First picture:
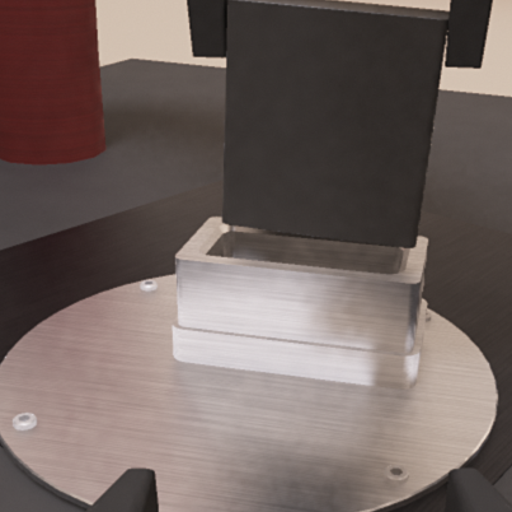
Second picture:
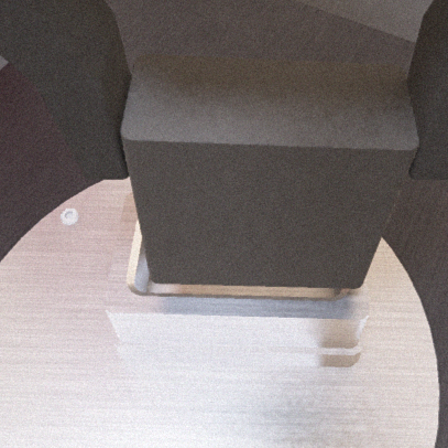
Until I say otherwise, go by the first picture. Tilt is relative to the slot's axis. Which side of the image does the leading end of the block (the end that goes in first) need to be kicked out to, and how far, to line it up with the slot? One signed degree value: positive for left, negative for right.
-2°
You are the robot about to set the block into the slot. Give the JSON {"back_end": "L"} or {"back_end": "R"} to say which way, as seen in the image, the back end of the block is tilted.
{"back_end": "R"}
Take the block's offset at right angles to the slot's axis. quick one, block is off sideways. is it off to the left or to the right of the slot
to the right
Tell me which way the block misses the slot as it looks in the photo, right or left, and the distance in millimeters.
Right, 4.9 millimeters
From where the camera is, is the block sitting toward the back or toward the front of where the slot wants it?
front
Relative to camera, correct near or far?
Far
